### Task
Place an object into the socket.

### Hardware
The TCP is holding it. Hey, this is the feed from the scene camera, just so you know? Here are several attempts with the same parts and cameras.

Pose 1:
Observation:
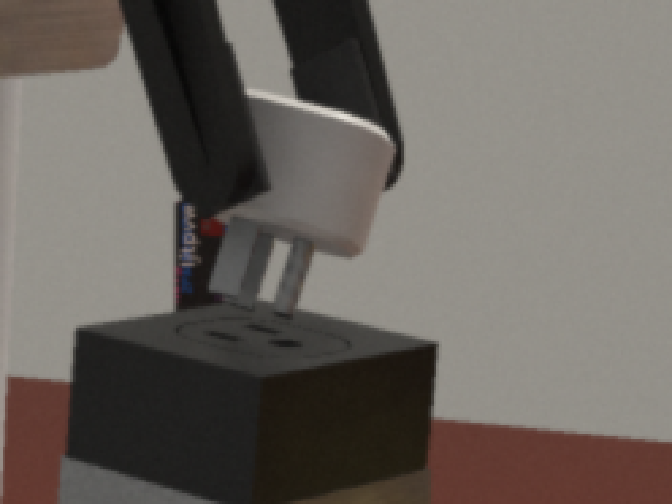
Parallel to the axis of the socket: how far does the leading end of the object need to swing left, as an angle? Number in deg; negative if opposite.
-13
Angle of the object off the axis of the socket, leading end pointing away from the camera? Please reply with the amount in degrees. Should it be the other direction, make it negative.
-17
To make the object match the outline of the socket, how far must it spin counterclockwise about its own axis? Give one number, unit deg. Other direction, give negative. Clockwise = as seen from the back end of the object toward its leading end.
-21

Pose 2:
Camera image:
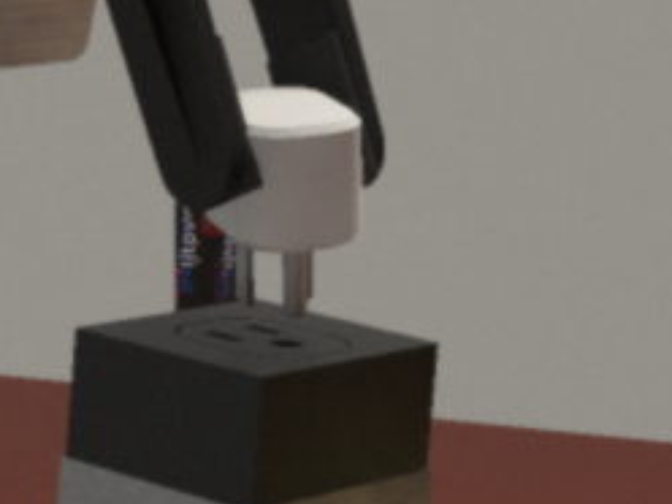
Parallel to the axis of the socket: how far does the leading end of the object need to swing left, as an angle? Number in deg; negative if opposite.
5
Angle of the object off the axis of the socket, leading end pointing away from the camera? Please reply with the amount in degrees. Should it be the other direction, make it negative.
7
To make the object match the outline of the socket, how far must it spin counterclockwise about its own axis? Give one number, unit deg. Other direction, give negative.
30

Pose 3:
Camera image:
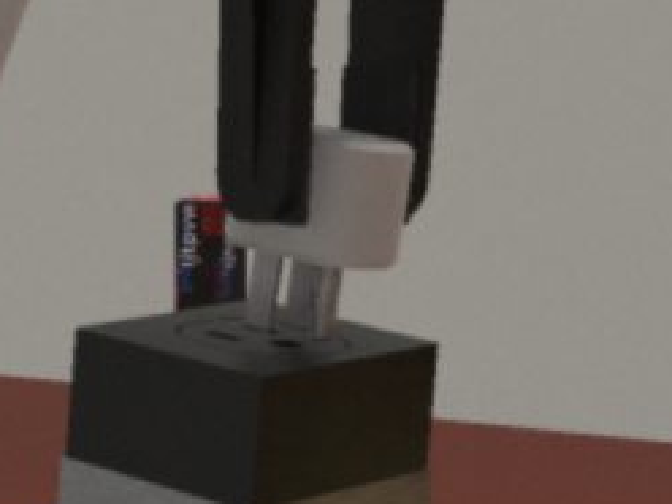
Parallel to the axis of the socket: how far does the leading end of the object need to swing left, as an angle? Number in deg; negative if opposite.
-4
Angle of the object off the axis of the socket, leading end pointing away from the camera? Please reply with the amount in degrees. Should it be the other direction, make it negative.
-4
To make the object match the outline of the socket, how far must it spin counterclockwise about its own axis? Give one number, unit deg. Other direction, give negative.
0

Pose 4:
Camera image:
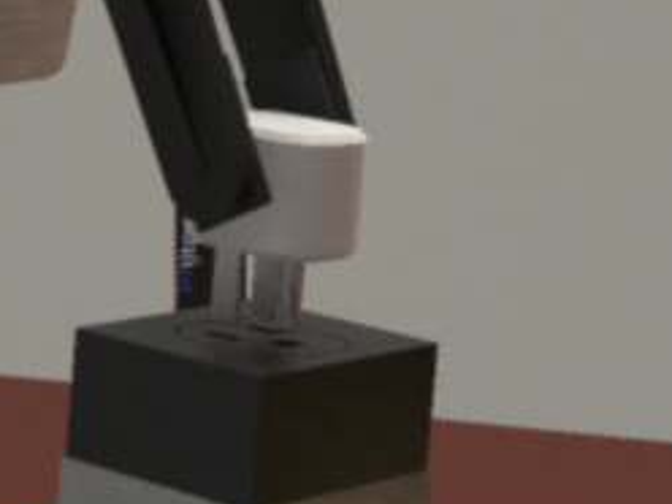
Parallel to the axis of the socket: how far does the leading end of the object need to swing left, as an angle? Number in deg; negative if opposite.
0
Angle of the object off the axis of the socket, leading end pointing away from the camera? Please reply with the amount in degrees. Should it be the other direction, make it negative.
0
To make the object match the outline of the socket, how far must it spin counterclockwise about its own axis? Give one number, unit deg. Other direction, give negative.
0

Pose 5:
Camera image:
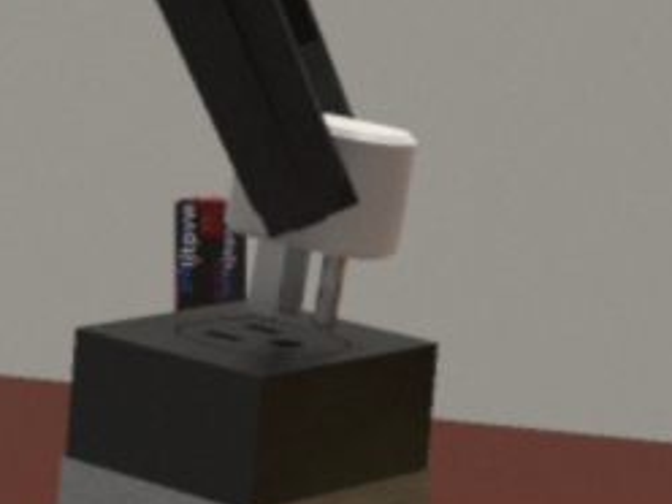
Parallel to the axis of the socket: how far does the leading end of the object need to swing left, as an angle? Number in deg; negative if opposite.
-5
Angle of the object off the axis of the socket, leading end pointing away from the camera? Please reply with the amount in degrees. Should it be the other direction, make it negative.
-3
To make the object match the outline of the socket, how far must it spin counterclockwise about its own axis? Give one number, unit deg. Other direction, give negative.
-15

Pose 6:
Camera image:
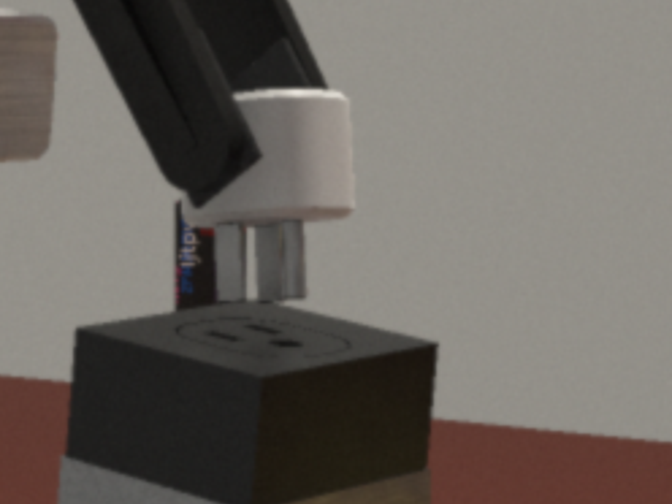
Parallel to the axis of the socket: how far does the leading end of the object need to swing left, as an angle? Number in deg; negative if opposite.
8
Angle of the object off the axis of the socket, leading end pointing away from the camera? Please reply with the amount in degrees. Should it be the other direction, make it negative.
-13
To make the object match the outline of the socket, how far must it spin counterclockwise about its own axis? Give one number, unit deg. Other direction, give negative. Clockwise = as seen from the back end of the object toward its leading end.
0

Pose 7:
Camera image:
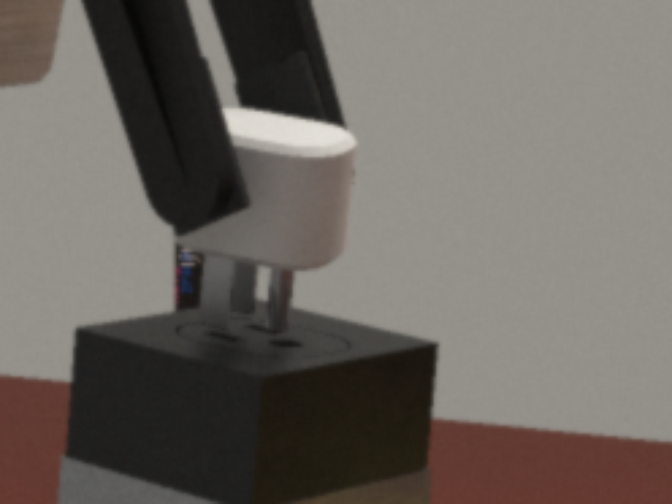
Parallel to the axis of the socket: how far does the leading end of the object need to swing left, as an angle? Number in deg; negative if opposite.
-1
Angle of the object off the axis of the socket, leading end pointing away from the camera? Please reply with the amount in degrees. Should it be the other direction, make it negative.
5
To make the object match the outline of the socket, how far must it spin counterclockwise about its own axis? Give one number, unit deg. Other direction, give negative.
-17

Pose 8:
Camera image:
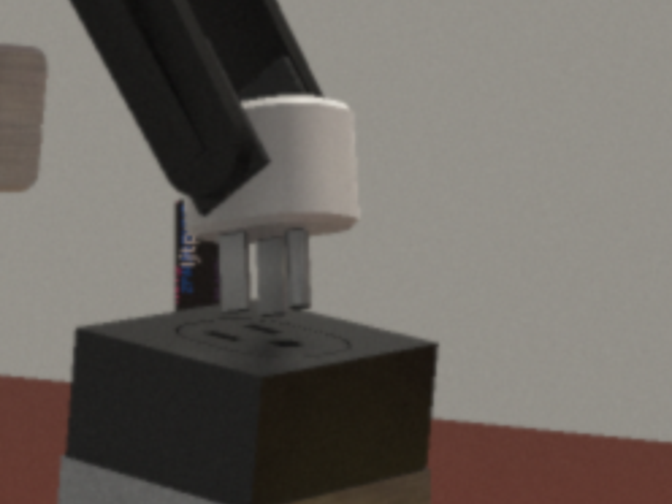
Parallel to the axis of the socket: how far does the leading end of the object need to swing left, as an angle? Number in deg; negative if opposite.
8
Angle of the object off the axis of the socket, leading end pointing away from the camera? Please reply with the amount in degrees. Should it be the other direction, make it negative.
-18
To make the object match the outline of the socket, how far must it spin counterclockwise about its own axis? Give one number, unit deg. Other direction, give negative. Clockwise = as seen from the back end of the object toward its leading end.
-3
